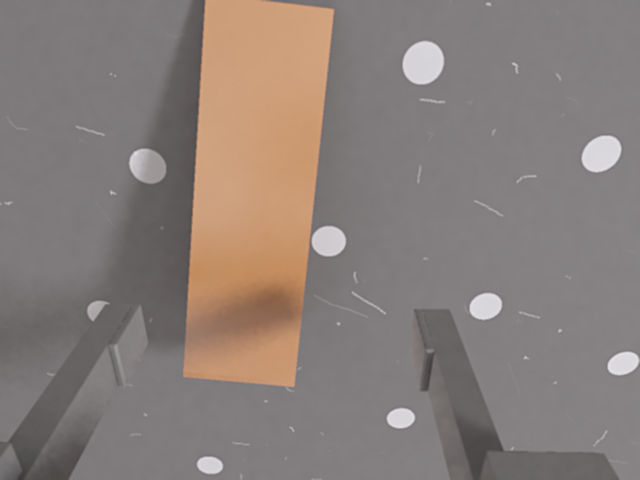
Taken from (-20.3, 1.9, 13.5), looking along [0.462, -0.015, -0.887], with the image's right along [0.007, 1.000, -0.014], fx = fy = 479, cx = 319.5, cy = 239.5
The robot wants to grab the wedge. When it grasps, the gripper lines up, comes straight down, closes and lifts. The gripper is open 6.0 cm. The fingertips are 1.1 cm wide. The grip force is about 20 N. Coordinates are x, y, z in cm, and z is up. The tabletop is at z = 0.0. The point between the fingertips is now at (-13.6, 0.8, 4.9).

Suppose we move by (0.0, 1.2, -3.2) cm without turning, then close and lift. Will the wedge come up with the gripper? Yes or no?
No
